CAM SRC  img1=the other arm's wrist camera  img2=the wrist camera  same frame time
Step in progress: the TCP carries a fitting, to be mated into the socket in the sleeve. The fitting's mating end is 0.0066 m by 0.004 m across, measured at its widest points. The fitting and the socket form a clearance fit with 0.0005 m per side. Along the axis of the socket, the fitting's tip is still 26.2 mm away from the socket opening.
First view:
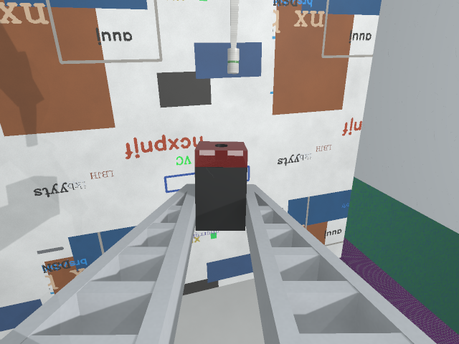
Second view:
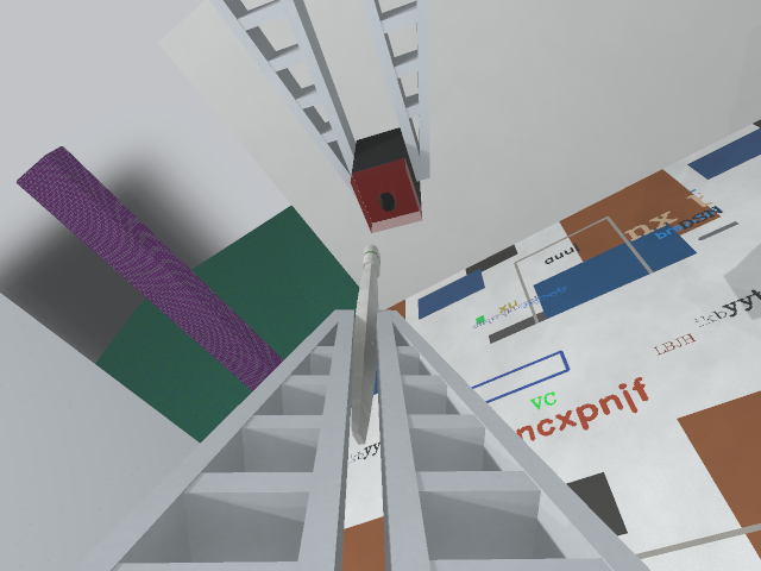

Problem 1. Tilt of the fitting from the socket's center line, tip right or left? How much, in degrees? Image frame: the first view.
0°
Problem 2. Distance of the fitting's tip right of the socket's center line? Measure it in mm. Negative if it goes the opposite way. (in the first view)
3.9
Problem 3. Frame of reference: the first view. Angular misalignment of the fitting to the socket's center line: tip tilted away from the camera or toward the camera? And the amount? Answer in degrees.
1° away
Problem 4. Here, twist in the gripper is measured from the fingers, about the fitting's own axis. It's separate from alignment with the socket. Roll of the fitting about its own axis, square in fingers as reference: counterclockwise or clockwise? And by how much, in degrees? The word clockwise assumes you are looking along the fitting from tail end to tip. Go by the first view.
18° counterclockwise
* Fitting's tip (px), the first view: [232, 73]
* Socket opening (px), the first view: [221, 145]
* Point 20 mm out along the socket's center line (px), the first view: [221, 91]
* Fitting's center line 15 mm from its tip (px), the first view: [234, 27]
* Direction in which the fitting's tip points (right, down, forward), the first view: [-0.02, 0.97, 0.26]
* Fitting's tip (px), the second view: [372, 253]
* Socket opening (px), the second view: [387, 202]
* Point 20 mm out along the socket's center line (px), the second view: [386, 238]
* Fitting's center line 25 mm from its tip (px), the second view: [368, 313]
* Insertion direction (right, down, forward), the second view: [0.03, -0.67, 0.74]
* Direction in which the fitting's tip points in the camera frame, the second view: [0.04, -0.67, 0.74]
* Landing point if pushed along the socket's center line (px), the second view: [375, 204]
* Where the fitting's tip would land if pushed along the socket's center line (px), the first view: [231, 145]
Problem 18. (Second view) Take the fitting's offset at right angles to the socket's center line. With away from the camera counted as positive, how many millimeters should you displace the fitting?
-0.9 mm
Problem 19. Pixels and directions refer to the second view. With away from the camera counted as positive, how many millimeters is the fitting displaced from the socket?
0.9 mm
